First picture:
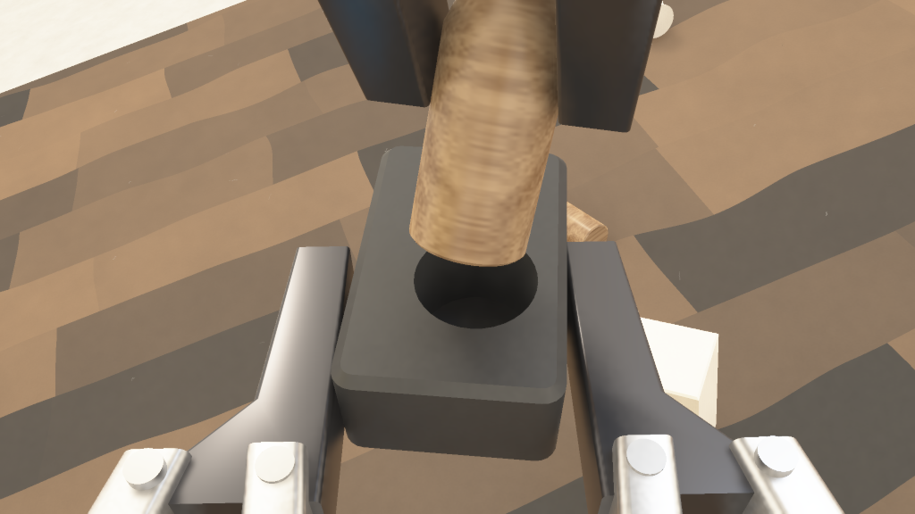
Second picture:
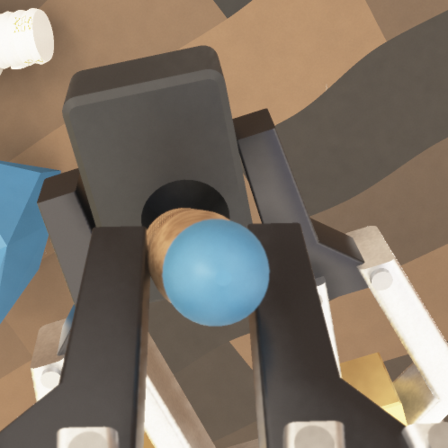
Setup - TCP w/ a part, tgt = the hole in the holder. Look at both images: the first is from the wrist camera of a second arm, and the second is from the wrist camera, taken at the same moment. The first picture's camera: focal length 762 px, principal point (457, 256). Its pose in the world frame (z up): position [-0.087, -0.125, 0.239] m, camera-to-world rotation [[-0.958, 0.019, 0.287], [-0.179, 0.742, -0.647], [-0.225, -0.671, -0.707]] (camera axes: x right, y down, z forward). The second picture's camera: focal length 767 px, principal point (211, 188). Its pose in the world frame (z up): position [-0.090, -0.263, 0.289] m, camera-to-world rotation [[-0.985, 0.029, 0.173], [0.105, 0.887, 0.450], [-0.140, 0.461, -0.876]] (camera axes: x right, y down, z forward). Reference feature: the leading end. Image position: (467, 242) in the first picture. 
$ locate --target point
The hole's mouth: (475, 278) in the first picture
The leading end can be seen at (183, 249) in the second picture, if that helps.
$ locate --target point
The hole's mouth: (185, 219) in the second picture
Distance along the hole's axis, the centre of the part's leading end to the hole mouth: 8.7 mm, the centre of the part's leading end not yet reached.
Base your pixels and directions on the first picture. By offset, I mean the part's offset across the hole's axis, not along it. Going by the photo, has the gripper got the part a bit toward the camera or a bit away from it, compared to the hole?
A bit toward the camera, 1.2 mm.
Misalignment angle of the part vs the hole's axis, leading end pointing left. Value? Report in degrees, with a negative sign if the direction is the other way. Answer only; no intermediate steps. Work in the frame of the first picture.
+11
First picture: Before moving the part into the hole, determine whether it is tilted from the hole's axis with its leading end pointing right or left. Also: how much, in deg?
11 deg left
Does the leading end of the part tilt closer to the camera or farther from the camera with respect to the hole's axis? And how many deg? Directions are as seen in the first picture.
25 deg closer
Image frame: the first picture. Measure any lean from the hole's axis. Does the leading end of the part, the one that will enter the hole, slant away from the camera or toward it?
toward
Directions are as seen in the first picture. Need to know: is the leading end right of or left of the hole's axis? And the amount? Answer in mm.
1.1 mm left
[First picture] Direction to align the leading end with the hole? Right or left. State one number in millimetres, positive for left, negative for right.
-1.1
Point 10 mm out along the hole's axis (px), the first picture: (475, 228)
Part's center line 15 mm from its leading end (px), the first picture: (489, 129)
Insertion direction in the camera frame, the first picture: [0.02, 0.66, 0.75]
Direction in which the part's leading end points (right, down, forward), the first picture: [-0.18, 0.90, 0.40]
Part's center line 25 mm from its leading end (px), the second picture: (199, 260)
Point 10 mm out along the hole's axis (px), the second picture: (188, 246)
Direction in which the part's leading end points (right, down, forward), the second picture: [-0.13, 0.01, 0.99]
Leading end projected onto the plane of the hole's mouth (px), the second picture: (181, 226)
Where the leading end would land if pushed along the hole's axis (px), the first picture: (467, 284)
